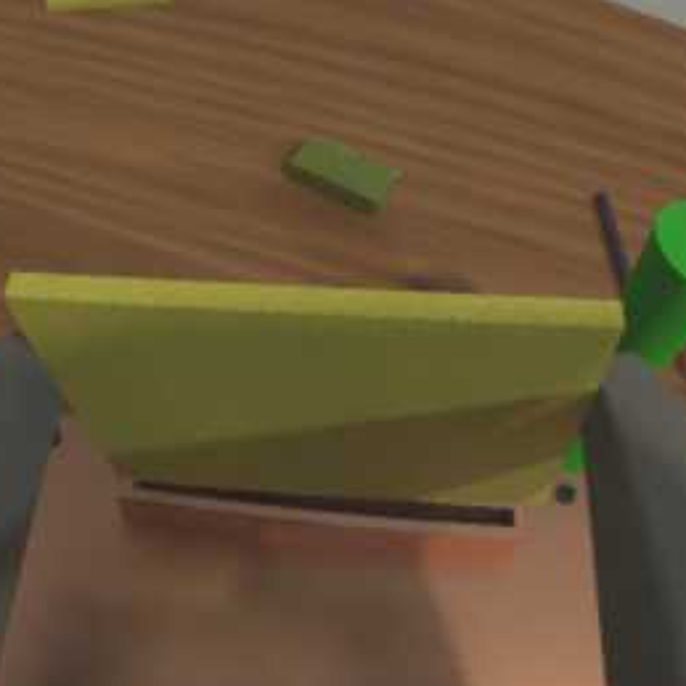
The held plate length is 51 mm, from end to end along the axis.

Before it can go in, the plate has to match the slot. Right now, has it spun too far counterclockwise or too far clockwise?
clockwise

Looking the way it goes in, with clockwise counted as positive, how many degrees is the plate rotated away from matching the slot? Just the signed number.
+2

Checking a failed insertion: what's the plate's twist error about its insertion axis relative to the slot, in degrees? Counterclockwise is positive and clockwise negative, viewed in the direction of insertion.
-2°

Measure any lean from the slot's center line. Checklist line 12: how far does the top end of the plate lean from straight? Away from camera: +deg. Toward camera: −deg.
-3°

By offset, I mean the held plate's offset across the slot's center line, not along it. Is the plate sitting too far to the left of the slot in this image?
Yes

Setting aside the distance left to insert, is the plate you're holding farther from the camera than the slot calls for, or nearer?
Nearer

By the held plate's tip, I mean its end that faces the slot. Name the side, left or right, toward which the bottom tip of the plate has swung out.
right

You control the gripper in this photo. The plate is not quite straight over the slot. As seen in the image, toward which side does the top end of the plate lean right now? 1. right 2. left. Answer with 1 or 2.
2

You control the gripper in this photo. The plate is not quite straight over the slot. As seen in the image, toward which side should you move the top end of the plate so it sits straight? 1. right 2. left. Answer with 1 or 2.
1
